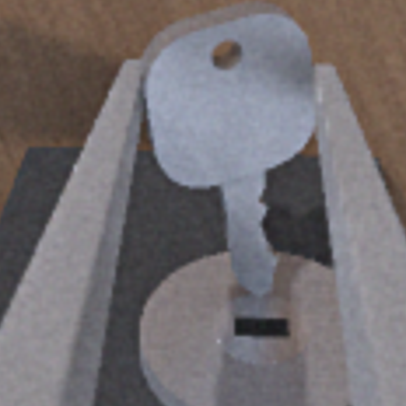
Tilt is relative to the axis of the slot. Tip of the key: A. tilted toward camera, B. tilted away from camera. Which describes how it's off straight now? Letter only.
B
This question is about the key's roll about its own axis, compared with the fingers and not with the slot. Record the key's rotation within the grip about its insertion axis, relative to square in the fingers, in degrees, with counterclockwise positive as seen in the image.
+19°
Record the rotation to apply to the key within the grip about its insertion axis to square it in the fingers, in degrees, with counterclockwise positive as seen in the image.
-19°
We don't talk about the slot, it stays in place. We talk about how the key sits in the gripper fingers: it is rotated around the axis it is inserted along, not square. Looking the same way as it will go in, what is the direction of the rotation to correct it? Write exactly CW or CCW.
CW
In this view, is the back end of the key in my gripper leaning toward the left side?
Yes
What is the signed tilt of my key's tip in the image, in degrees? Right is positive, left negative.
9°
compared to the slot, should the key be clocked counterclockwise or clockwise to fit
clockwise
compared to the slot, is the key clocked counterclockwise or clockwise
counterclockwise
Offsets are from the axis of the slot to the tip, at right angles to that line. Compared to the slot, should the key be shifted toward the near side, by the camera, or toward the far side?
Toward the near side, 7.1 mm.
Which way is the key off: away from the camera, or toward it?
away
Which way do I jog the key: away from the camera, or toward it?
toward
